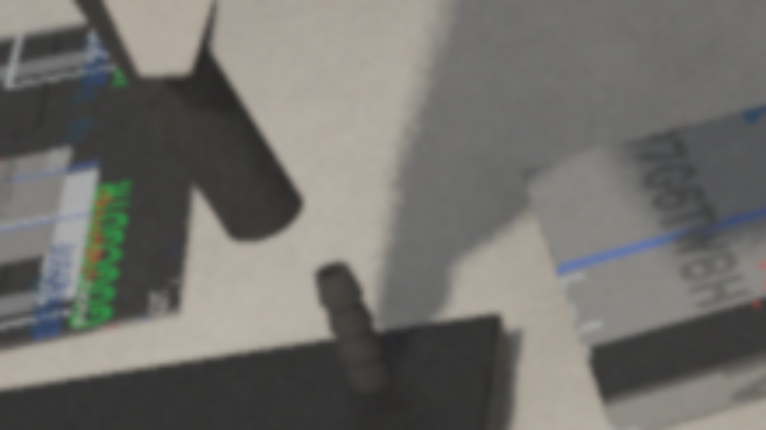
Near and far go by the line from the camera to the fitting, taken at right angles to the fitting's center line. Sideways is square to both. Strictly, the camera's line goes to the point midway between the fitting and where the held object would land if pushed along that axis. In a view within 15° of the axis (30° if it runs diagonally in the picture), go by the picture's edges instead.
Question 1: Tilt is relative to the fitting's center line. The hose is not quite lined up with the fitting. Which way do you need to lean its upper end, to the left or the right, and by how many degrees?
To the right, 10°
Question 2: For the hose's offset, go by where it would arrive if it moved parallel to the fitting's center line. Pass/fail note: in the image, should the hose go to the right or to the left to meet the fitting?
To the right
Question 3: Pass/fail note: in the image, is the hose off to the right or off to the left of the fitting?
Off to the left
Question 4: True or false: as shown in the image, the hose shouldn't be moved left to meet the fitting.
True
